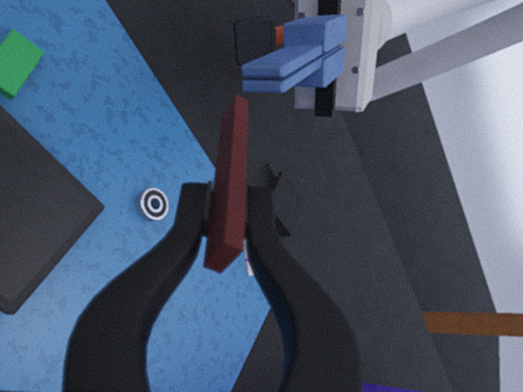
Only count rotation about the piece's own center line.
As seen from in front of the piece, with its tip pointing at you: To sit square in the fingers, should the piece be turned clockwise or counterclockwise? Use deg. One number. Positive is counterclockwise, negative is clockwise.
-26
